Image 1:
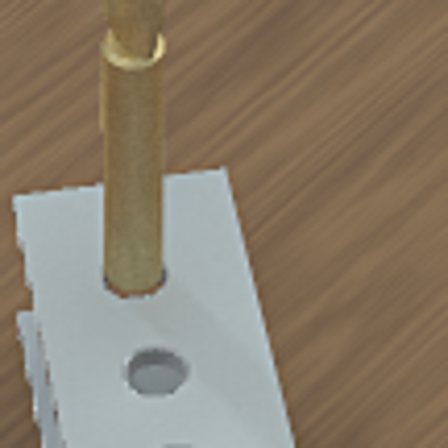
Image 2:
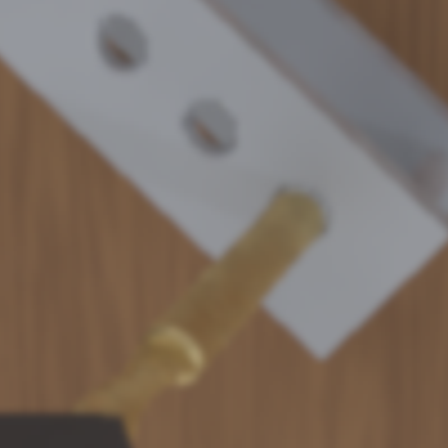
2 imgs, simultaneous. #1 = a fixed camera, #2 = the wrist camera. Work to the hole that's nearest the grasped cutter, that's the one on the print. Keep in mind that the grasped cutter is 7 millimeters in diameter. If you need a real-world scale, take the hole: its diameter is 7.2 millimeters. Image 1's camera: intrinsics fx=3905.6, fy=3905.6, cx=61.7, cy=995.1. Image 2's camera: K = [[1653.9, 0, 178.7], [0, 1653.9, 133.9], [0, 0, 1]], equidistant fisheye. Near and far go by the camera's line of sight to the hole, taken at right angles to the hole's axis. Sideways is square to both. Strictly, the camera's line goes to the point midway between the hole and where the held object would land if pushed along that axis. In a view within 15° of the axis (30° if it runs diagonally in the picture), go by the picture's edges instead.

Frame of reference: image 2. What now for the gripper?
It's lined up and straight, so push it straight in.
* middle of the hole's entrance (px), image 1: (134, 274)
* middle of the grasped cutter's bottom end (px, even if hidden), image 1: (133, 272)
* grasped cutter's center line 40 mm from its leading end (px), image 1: (133, 24)
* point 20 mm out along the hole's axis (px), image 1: (133, 155)
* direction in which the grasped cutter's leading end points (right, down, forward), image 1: [0.02, 0.53, 0.85]
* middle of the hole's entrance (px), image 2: (299, 213)
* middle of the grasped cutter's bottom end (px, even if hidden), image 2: (300, 214)
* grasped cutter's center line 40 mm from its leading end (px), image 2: (157, 370)
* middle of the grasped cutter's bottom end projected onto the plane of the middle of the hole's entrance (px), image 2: (300, 213)
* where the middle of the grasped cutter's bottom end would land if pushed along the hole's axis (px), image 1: (133, 273)
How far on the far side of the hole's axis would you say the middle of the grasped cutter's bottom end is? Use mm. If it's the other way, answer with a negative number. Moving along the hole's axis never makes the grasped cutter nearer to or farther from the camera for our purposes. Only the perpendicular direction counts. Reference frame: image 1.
+0.1
